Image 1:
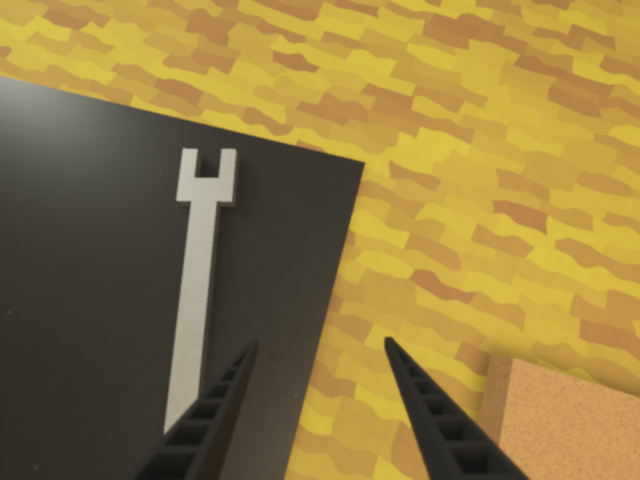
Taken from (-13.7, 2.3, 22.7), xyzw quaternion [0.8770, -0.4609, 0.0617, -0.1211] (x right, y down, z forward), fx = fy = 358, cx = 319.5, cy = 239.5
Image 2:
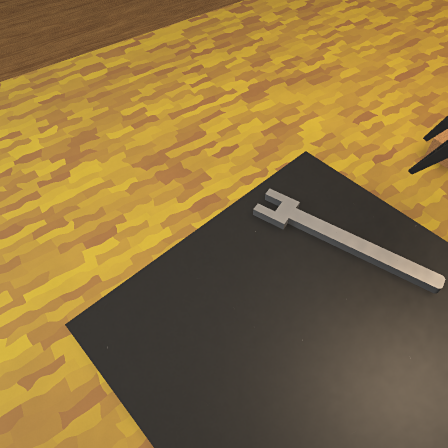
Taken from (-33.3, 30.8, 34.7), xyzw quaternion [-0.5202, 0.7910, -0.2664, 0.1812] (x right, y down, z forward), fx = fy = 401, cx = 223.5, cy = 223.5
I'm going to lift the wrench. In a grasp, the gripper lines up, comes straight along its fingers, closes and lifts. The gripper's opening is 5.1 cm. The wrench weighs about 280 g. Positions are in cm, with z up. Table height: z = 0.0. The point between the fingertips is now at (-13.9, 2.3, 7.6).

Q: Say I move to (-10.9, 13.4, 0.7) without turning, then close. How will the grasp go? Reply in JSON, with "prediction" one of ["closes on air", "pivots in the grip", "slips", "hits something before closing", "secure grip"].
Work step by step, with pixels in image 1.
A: Open fingertips: (168, 204) and (245, 202)
Their height above the table: 0.7 cm
Way in: clear.
The fingers overlap it by 0.4 cm from their tips.
Width at the pads: 3.5 cm
Once gripped, the pads press on it head-on.
Weight: about 280 g
Center of mass: (198, 281)
The pads can hold that.
Answer: {"prediction": "secure grip"}

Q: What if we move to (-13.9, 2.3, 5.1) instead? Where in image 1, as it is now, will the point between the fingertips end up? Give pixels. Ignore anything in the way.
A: (321, 342)

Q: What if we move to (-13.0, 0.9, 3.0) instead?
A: (352, 343)

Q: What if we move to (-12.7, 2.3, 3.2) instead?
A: (333, 323)
